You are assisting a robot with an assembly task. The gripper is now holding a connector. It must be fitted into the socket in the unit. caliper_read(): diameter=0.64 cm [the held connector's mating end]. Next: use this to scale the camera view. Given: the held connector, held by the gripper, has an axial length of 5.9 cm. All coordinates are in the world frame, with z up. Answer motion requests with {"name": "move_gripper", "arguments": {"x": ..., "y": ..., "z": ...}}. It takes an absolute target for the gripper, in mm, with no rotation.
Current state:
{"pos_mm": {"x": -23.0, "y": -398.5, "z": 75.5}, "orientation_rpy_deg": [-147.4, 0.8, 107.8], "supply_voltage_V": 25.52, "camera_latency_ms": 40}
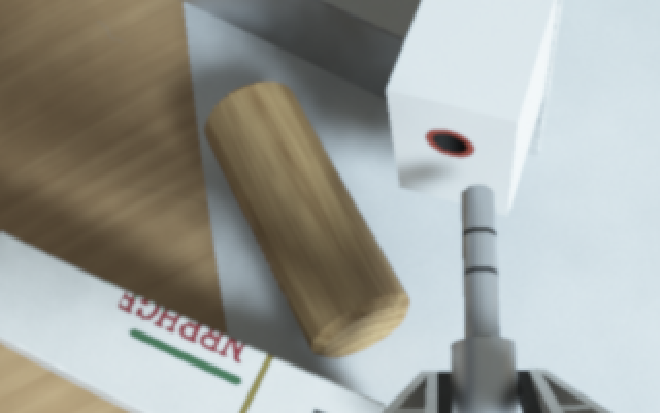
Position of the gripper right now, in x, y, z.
{"x": -23.0, "y": -398.5, "z": 75.5}
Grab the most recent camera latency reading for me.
40 ms
